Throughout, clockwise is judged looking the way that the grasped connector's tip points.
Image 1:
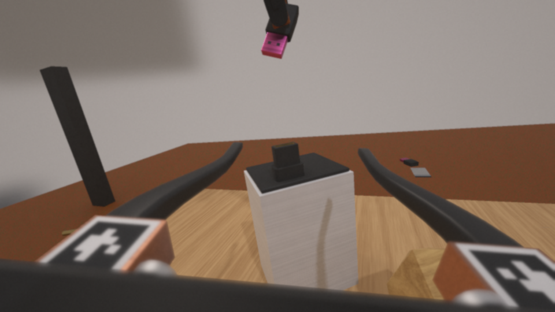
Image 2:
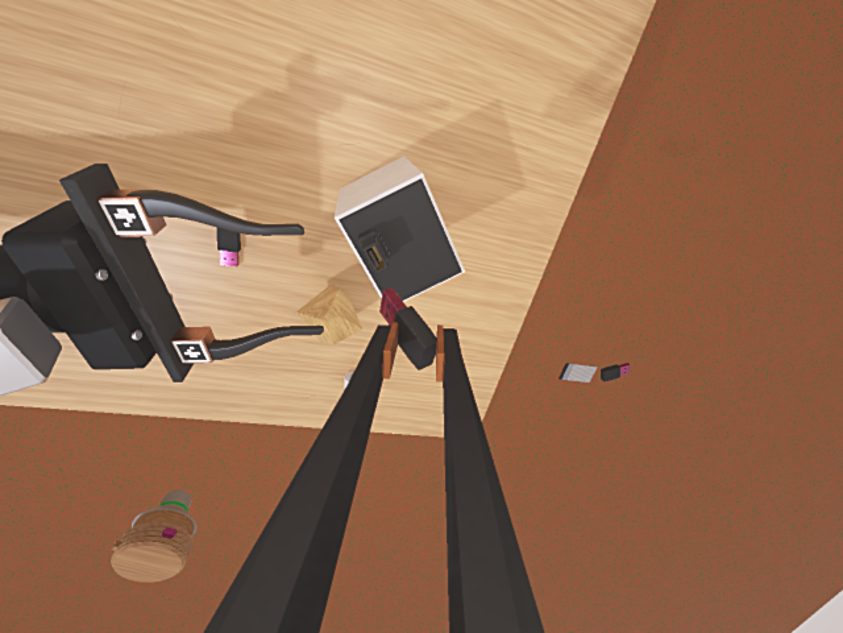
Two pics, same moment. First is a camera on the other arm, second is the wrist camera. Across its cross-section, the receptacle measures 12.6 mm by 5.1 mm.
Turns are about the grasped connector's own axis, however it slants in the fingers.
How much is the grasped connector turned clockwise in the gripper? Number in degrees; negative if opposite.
12
